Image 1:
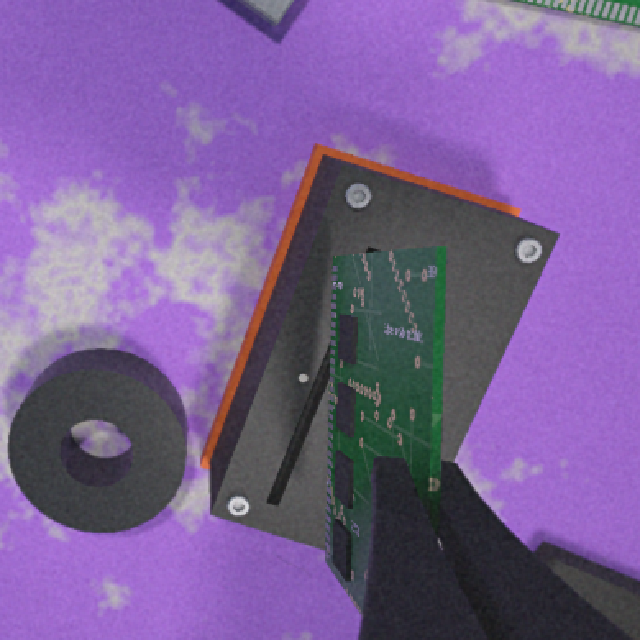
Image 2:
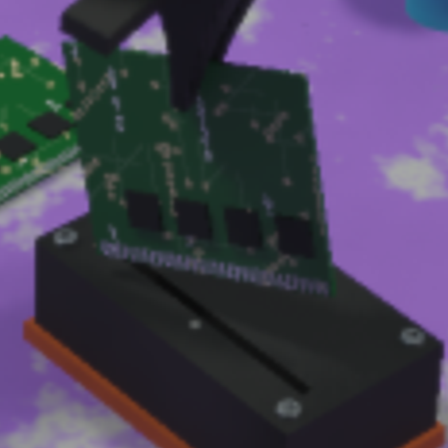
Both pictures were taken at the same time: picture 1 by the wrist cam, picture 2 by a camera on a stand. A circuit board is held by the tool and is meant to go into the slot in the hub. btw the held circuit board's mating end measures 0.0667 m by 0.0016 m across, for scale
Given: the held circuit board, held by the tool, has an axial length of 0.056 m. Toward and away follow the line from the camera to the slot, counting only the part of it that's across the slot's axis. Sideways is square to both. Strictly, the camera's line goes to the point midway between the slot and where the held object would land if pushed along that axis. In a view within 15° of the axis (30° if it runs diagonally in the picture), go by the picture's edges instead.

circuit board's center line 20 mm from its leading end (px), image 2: (202, 198)
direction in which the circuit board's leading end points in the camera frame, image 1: [-0.02, 0.00, 1.00]
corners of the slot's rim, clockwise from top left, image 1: (367, 246), (381, 250), (278, 506), (265, 502)
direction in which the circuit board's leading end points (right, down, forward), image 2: [0.12, 0.90, 0.41]
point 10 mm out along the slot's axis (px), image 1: (327, 400)
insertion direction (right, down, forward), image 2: [-0.05, 0.81, 0.58]
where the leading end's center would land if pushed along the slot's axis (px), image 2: (212, 317)
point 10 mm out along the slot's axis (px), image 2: (210, 285)
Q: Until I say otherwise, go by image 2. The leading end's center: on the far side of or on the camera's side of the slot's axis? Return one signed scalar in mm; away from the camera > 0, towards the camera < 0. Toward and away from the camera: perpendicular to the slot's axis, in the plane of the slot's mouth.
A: 0
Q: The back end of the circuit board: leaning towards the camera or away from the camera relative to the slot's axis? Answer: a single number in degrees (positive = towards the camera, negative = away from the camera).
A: -11
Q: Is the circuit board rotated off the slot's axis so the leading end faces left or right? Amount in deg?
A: 10° right
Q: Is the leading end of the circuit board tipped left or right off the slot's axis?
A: right
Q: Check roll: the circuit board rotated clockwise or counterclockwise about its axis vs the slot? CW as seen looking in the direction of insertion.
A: counterclockwise
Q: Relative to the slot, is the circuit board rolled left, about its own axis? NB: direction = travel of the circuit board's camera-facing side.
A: no
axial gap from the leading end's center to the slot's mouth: 13 mm
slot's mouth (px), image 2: (209, 318)
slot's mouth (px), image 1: (320, 383)
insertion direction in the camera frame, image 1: [0.07, -0.25, 0.97]
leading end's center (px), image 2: (214, 274)
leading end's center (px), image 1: (332, 408)
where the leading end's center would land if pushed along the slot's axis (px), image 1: (322, 385)
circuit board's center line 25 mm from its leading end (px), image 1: (368, 432)
